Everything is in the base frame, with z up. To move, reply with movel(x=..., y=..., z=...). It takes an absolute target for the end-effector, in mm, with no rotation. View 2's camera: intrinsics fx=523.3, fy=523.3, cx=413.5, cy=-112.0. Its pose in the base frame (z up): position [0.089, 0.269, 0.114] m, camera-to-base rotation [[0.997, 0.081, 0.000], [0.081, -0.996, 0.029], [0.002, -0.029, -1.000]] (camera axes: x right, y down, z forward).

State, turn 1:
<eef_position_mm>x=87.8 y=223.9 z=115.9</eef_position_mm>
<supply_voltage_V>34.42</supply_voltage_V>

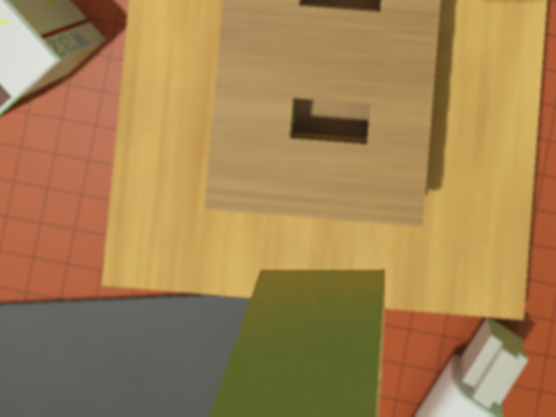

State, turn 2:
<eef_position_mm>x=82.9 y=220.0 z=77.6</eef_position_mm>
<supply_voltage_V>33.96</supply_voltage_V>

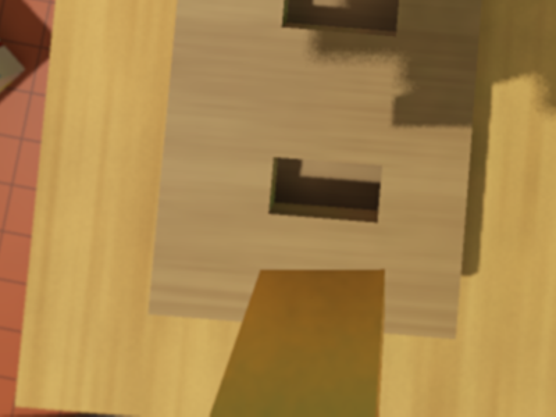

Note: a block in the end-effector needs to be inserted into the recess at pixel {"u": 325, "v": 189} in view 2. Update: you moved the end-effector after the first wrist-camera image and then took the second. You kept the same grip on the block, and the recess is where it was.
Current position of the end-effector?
x=82.9 y=220.0 z=77.6
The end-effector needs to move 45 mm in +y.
movel(x=82.9, y=265.0, z=77.6)
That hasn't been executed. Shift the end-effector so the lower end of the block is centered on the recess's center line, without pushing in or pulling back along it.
movel(x=78.3, y=213.7, z=77.6)
